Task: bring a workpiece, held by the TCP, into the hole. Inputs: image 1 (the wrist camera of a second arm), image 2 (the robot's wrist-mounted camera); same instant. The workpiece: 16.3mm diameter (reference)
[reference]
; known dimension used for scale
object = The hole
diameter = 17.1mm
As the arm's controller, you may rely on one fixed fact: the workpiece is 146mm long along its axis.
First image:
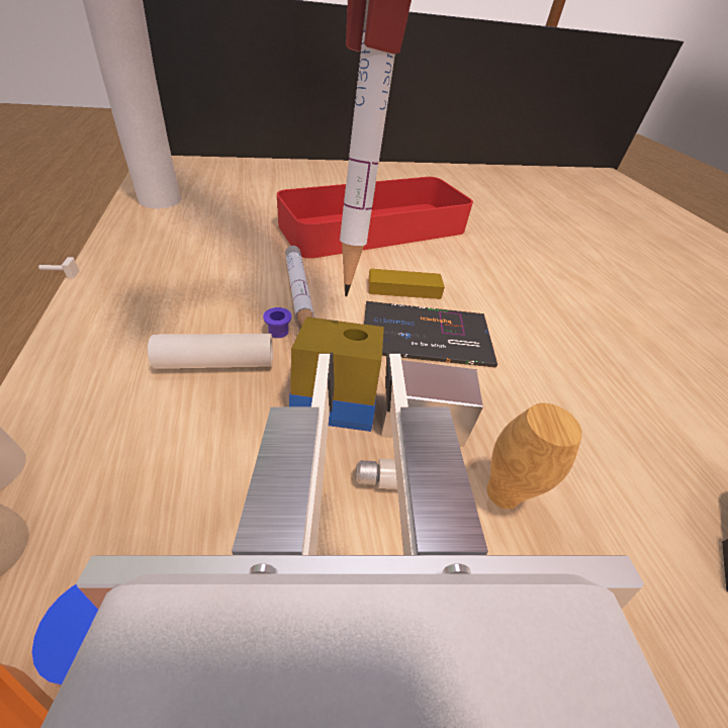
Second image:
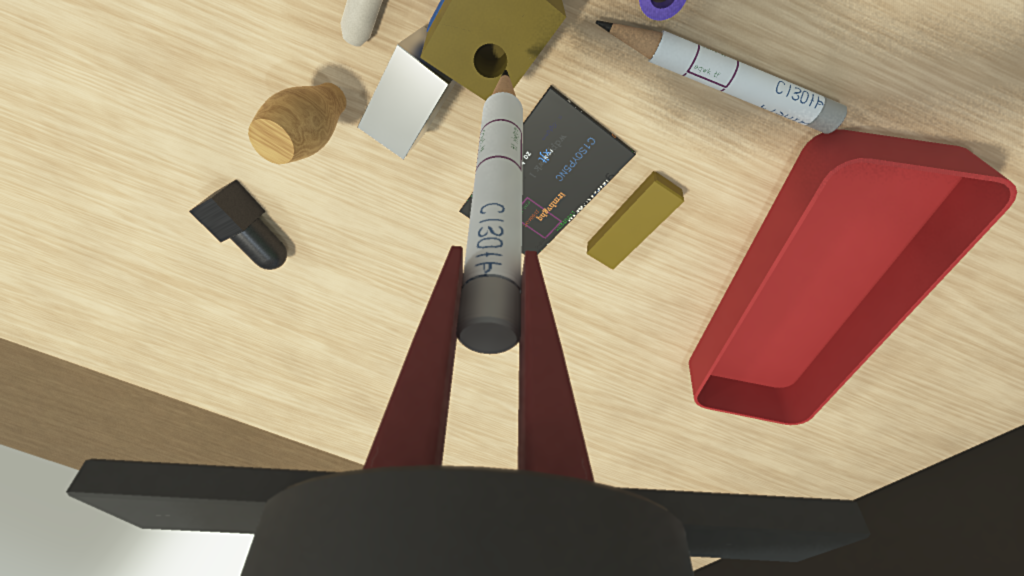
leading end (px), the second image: (505, 71)
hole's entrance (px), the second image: (490, 61)
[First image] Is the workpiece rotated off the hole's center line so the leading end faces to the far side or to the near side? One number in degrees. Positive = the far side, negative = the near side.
1
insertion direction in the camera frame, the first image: [-0.11, 0.84, 0.53]
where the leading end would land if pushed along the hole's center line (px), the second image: (505, 48)
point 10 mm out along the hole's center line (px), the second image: (490, 69)
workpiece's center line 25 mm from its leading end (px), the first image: (350, 258)
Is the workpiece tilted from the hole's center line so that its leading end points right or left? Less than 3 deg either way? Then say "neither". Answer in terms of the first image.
neither
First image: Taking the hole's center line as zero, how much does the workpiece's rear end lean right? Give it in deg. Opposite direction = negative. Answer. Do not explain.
2
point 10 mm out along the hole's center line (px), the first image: (357, 321)
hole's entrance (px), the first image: (355, 334)
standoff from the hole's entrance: 25.6 mm
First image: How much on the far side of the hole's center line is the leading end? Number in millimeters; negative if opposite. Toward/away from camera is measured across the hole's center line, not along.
3.3
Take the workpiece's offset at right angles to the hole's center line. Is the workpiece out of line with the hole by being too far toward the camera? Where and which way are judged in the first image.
No
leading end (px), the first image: (346, 296)
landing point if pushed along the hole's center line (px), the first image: (342, 331)
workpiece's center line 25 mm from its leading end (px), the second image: (503, 98)
